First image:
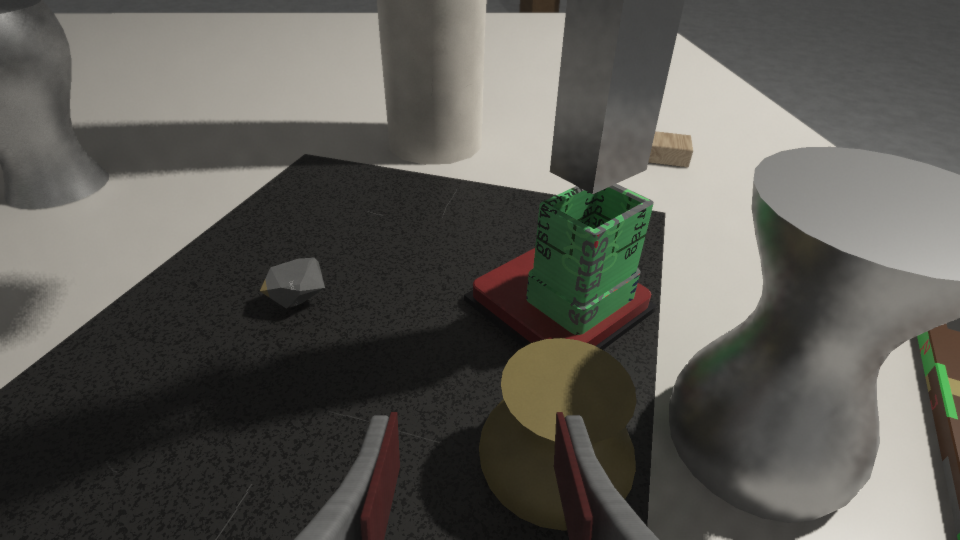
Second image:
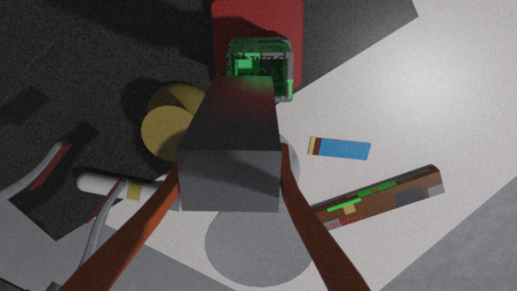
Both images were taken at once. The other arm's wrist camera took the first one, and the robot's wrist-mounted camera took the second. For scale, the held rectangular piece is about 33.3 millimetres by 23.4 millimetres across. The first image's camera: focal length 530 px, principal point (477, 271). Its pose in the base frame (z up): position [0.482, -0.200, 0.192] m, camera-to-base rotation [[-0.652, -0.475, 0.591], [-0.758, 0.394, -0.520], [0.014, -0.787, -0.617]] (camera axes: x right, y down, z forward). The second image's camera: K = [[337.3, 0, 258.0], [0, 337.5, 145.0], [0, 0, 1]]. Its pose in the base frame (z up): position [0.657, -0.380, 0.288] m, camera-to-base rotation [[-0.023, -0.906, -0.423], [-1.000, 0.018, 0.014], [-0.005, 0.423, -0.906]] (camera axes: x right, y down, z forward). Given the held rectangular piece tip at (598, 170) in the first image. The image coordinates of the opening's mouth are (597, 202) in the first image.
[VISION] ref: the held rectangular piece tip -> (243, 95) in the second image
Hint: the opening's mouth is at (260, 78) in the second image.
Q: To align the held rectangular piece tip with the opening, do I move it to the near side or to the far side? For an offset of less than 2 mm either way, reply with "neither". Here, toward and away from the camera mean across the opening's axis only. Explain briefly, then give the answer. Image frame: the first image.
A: The first image: leading end at (598, 170), opening at (597, 202)
The second image: leading end at (243, 95), opening at (260, 78)
Let g be the gap along the axis, d the offset away from the first image's camera, and s the offset to the right in the first image
s ≈ -1.8 mm
In the first image it looks 12.9 mm out along the axis: 0.87 g + 0.49 d = 12.9
In the second image it looks -9.9 mm across the axis (right is positive): 0.81 d + 0.59 s = -9.9
Solving: g = 21.0 mm, d = -10.9 mm
=> Far side
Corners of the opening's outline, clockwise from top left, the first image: (551, 204), (600, 180), (642, 201), (593, 227)
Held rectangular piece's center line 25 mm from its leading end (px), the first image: (607, 112)
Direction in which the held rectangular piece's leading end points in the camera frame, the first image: [-0.01, 0.79, 0.61]
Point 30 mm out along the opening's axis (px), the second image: (260, 91)
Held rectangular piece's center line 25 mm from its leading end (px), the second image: (241, 108)
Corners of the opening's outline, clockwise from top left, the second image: (232, 60), (286, 59), (286, 96), (234, 97)
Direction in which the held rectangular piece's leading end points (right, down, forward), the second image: [0.01, -0.42, 0.91]
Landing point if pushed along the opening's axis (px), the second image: (245, 85)
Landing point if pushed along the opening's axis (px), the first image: (590, 214)
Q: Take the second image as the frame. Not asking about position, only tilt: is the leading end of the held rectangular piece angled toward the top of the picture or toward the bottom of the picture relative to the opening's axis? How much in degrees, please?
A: 0°
